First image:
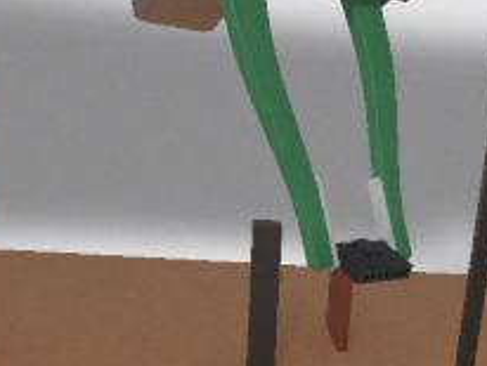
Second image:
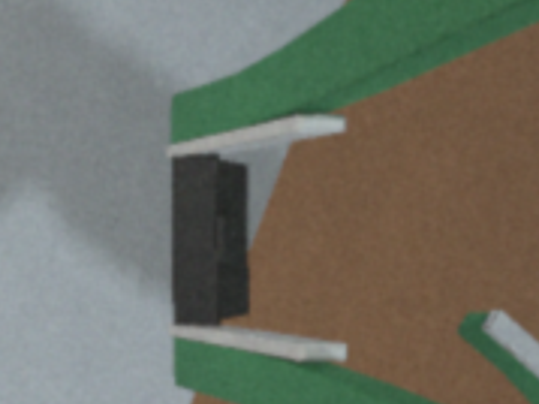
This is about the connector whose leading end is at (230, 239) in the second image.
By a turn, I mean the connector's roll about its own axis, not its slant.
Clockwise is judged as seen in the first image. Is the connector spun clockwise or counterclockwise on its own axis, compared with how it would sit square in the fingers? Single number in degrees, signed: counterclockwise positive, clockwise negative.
0
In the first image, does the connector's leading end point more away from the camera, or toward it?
Toward
